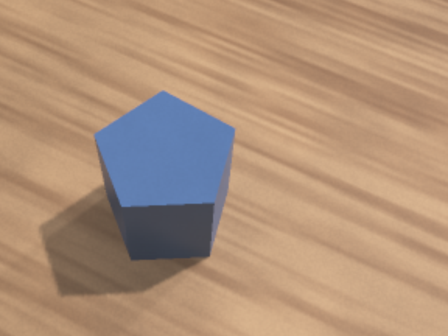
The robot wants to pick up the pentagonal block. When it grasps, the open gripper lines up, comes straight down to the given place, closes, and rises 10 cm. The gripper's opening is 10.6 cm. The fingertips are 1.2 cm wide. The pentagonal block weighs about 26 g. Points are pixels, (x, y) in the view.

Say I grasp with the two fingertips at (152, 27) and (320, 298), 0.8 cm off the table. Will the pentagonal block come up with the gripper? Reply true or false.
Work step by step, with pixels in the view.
Way in: clear.
The fingers overlap it by 2.5 cm from their tips.
They meet a corner or a slope.
That's too steep for friction to hold.
Answer: false
